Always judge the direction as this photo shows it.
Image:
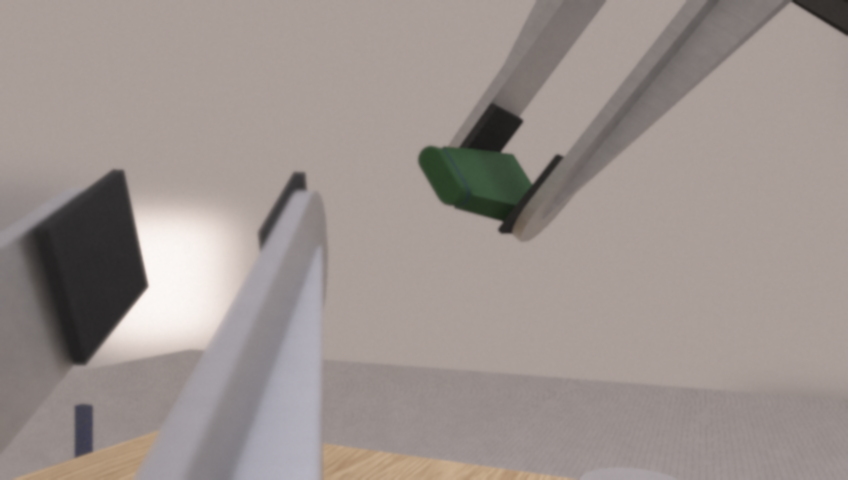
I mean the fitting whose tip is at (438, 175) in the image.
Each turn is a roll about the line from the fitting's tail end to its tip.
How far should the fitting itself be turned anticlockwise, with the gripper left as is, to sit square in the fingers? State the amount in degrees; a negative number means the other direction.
18
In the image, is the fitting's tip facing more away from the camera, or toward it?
Toward
